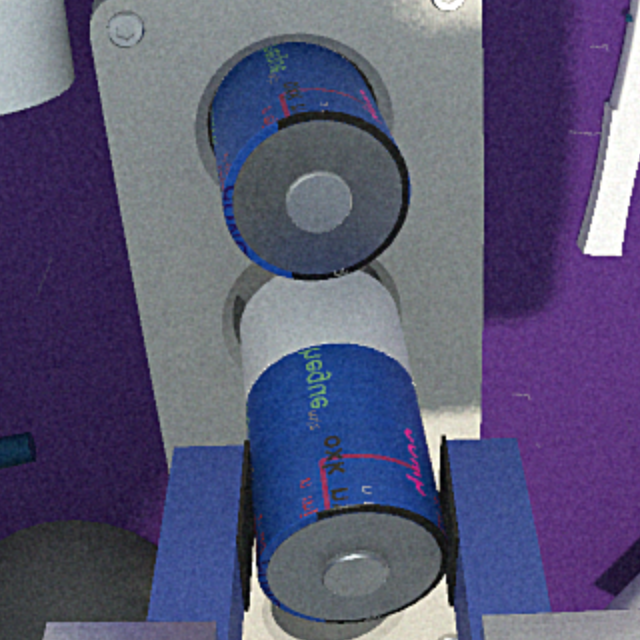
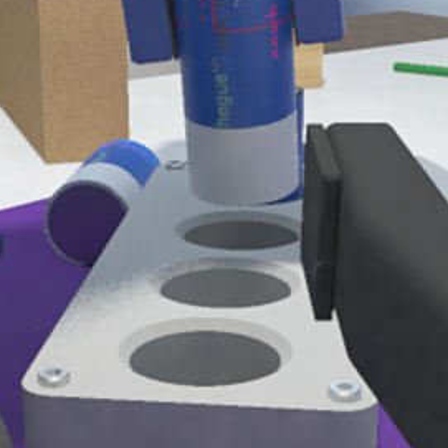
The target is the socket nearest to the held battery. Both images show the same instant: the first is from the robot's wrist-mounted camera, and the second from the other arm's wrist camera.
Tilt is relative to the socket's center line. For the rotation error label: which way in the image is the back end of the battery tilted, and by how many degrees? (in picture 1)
Left, 4°
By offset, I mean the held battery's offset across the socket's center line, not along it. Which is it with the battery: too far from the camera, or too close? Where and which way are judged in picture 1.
Too close to the camera, 4.7 mm.
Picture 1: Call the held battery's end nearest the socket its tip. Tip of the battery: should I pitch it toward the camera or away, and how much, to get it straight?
Away, 8°
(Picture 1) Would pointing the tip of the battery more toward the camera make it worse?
Yes
